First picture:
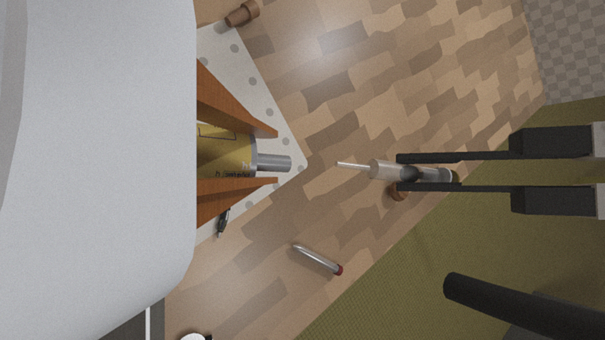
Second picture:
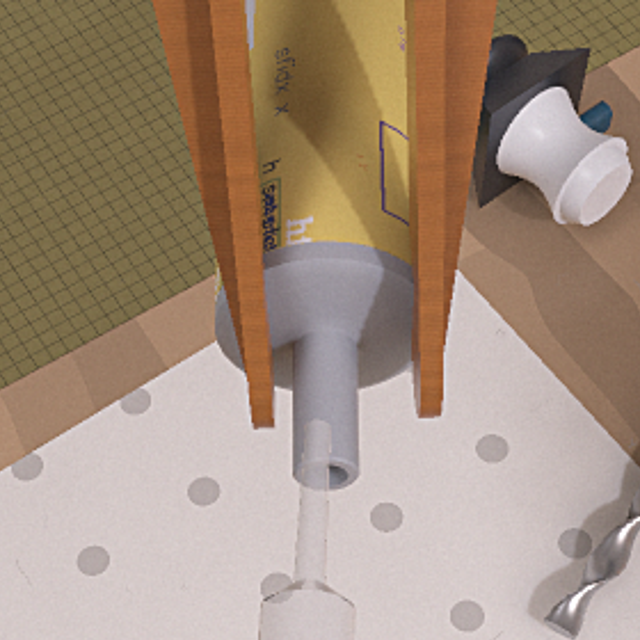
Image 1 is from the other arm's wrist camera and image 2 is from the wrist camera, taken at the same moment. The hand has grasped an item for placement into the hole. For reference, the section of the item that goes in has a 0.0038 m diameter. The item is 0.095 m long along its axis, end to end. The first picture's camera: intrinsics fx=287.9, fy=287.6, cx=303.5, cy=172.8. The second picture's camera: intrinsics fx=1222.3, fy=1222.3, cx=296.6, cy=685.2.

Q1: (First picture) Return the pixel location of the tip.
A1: [336, 163]
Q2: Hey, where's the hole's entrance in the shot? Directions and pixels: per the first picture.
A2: [288, 164]
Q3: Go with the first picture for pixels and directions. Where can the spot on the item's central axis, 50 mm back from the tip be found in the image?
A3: [403, 173]
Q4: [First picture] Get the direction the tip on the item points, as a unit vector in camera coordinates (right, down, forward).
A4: [-0.87, -0.10, -0.49]
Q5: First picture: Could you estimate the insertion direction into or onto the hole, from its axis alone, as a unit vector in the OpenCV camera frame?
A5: [-0.87, -0.04, -0.49]
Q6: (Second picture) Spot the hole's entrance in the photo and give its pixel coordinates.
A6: [326, 475]
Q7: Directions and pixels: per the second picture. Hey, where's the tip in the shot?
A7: [318, 426]
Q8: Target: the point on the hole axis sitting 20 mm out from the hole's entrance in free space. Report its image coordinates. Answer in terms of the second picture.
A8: [327, 597]
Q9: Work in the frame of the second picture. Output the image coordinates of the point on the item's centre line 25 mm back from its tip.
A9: [307, 614]
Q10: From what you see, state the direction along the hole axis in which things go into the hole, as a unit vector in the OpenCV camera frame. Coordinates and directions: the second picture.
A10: [0.00, -0.94, 0.33]
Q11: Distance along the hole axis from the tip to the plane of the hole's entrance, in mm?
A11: 11 mm
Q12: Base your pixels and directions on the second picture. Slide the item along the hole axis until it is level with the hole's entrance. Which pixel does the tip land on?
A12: [317, 347]
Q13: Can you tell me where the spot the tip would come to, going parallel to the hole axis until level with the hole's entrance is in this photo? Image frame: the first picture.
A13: [317, 162]
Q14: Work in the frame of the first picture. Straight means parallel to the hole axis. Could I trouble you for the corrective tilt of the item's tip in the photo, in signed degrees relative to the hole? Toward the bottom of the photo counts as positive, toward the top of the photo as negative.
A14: +3.0°
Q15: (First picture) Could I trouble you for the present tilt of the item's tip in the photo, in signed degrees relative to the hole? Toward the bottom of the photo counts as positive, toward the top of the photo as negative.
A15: -3.0°
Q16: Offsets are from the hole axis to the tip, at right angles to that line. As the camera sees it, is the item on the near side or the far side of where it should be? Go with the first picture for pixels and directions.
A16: the near side
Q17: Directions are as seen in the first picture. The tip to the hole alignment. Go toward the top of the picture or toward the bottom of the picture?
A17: Down
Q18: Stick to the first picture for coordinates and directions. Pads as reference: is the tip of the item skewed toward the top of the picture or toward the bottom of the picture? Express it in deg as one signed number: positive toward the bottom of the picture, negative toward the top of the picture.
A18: -3.0
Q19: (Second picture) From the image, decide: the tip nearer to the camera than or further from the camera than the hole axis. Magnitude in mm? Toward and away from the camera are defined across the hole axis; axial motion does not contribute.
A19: Nearer, 33 mm
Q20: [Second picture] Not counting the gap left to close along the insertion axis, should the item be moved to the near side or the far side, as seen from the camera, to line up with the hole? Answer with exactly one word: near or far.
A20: far
